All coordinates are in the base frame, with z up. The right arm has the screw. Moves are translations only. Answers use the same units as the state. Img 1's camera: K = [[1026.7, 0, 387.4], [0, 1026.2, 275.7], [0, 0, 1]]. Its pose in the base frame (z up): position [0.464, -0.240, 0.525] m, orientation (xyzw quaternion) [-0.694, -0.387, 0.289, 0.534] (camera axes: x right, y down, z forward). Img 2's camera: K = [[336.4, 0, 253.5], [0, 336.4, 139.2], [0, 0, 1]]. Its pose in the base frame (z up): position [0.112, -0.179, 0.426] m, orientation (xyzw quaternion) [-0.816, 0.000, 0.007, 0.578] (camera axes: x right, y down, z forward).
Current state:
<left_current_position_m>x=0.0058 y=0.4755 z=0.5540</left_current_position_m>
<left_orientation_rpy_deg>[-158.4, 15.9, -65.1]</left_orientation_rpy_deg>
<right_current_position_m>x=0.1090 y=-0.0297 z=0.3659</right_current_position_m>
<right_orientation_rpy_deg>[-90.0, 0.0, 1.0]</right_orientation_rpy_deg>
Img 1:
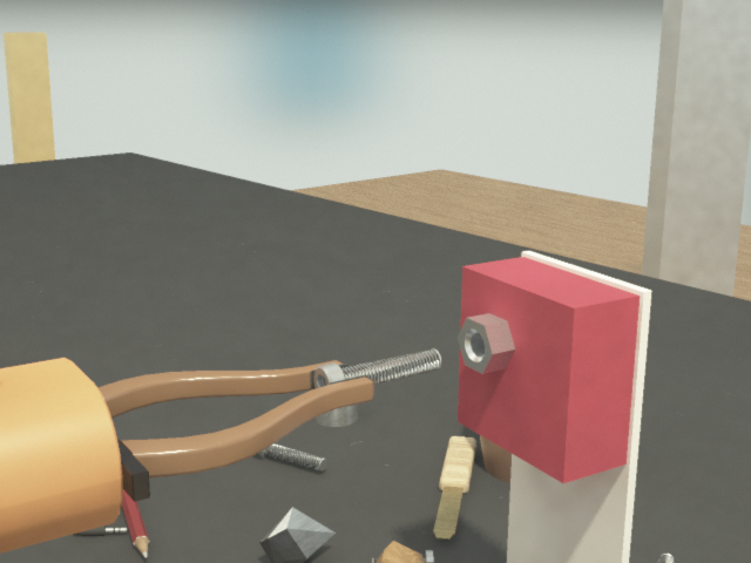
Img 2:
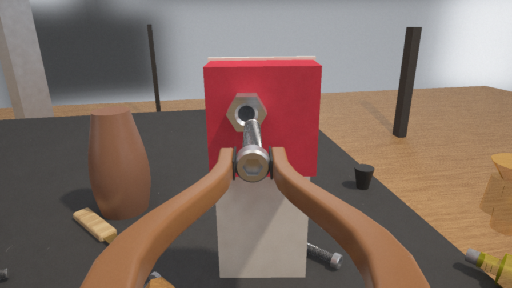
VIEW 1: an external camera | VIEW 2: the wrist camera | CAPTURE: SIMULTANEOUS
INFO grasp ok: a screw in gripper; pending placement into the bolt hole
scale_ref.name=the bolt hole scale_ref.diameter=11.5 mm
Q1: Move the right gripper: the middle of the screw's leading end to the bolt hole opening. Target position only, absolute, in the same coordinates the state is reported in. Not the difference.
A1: x=0.1049 y=-0.0049 z=0.3668

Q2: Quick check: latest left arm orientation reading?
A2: [-158.4, 15.9, -65.1]
